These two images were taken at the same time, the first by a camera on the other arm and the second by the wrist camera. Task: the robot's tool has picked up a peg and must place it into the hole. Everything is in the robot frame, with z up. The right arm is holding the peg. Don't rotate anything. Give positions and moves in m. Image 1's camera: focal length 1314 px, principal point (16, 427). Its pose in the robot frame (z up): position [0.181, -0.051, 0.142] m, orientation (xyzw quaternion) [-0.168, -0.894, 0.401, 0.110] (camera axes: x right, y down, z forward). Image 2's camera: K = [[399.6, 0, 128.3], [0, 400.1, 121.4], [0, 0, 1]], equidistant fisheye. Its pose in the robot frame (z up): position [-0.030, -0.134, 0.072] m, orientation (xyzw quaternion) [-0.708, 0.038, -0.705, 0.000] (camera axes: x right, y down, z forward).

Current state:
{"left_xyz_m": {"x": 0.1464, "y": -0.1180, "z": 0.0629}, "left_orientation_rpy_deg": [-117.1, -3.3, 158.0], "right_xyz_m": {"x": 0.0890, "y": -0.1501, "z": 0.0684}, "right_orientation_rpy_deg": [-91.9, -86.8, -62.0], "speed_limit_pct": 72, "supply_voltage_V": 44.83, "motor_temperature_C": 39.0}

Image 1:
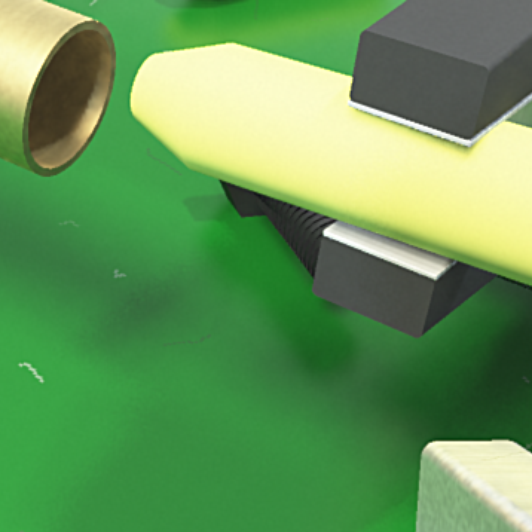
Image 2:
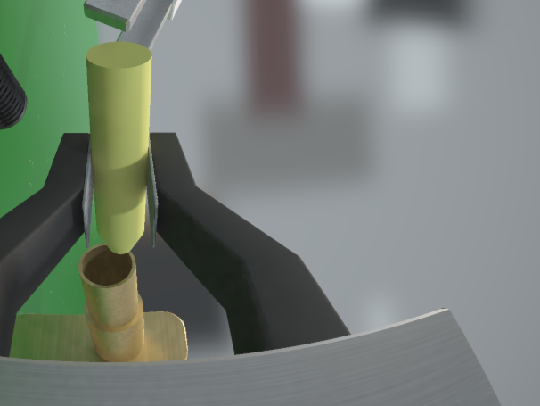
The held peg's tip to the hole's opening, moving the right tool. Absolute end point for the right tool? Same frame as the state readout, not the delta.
{"x": 0.0948, "y": -0.1600, "z": 0.0626}
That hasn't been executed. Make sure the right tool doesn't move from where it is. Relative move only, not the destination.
{"x": 0.0000, "y": 0.0000, "z": 0.0000}
